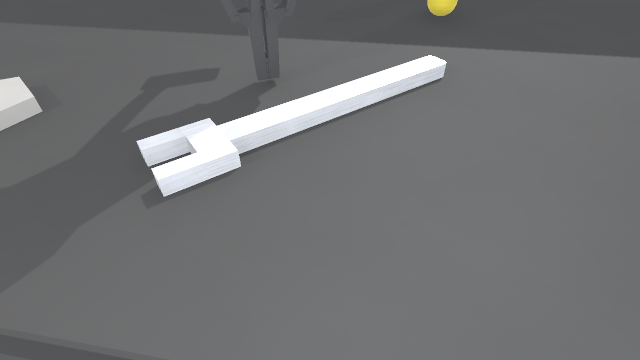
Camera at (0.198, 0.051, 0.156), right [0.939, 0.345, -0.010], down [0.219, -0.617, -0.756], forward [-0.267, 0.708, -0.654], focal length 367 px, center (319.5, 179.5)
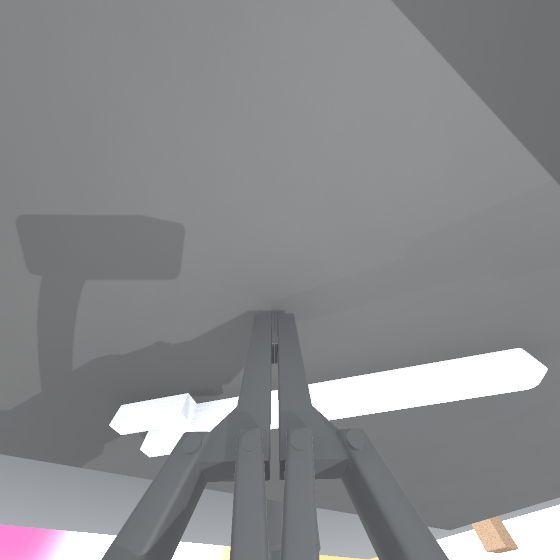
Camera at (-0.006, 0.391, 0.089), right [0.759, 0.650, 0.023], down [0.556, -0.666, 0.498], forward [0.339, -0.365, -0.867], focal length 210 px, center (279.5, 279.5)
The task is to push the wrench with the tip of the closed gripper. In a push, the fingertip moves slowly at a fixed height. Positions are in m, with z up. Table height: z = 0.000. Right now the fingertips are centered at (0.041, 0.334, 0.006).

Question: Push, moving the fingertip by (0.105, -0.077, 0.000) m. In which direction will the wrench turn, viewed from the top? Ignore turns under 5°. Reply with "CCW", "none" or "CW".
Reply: CW

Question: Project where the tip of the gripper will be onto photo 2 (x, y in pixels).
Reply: (312, 440)
